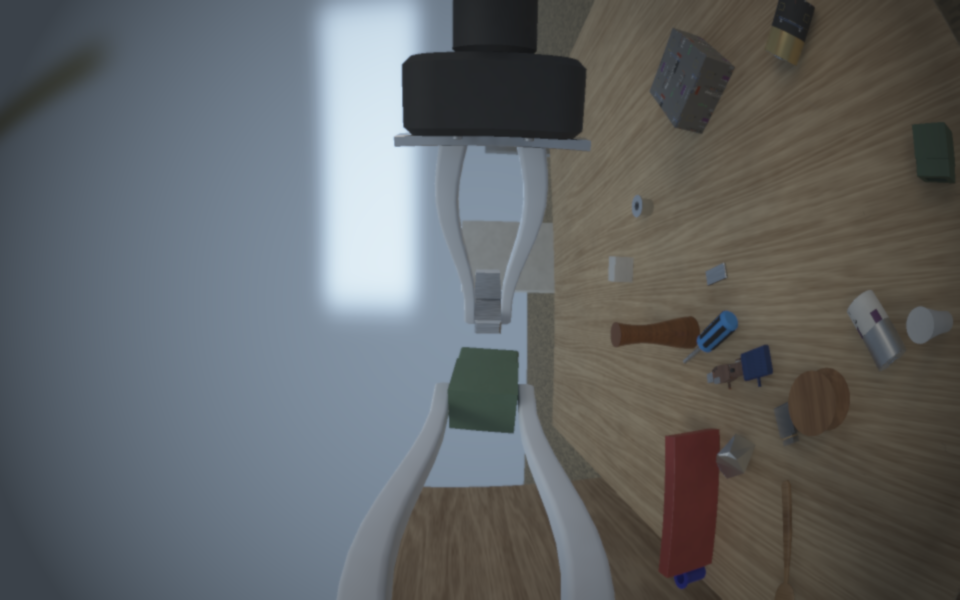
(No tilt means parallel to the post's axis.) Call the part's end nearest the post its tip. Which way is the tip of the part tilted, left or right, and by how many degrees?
Right, 5 degrees
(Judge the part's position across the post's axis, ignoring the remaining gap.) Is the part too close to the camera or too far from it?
Too close
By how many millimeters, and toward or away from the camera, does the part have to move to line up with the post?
8.8 mm away from the camera.
